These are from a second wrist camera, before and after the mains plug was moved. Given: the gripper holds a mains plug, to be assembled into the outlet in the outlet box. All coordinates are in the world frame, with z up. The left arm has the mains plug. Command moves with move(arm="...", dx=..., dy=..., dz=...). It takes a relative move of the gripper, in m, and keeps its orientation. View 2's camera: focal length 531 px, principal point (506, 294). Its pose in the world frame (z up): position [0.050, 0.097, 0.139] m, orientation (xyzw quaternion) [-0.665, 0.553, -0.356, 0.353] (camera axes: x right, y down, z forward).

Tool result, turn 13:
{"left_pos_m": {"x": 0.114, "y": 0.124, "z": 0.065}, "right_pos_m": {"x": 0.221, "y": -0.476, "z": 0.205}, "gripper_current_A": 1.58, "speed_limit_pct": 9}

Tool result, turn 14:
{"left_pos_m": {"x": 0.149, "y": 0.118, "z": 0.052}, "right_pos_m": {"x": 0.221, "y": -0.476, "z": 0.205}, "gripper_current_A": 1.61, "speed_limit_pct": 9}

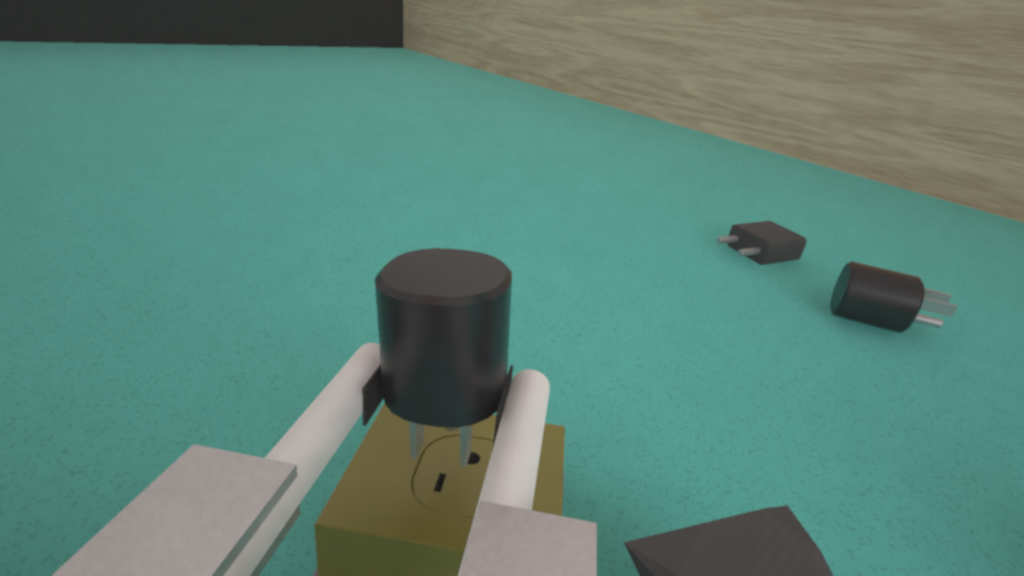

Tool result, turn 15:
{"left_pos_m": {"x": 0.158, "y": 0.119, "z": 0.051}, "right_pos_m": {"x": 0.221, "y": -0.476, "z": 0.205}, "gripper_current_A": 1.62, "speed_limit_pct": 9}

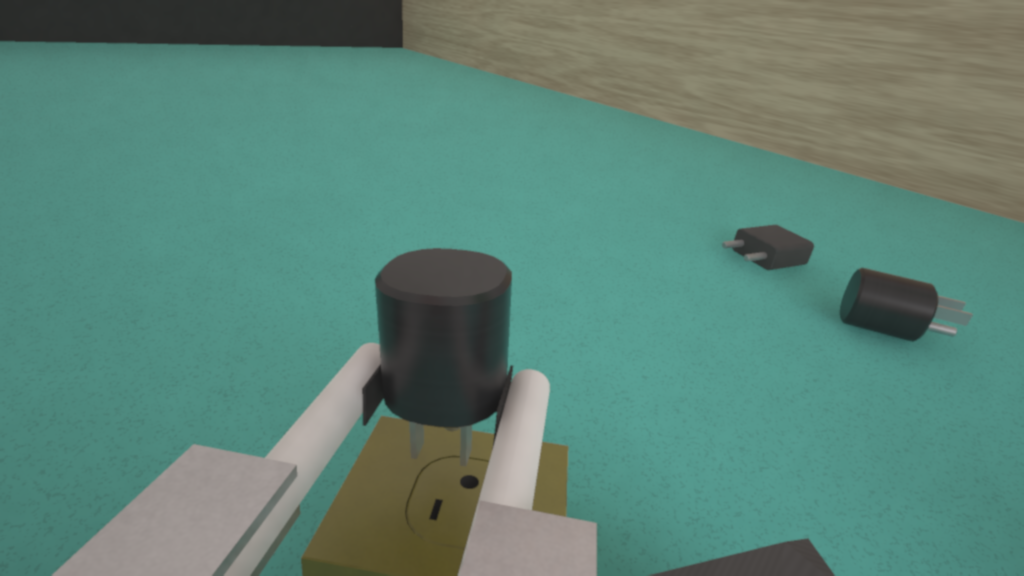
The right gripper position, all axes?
{"x": 0.221, "y": -0.476, "z": 0.205}

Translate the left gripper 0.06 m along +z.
move(arm="left", dx=0.000, dy=0.000, dz=0.060)

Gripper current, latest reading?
1.62 A
